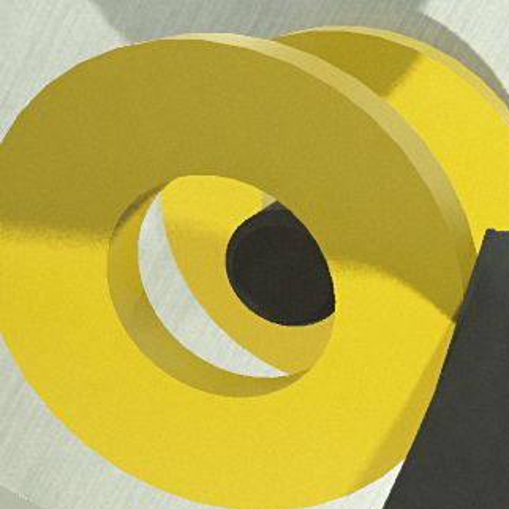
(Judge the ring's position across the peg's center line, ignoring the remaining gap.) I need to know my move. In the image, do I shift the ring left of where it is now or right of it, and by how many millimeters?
Left of it, 2.5 mm

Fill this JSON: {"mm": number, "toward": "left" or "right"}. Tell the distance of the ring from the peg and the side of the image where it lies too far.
{"mm": 2.5, "toward": "right"}

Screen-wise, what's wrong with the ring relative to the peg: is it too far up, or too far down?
It's too far up on the screen.

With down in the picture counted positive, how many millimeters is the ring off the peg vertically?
-4.7 mm

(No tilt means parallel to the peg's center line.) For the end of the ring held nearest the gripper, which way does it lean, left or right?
left
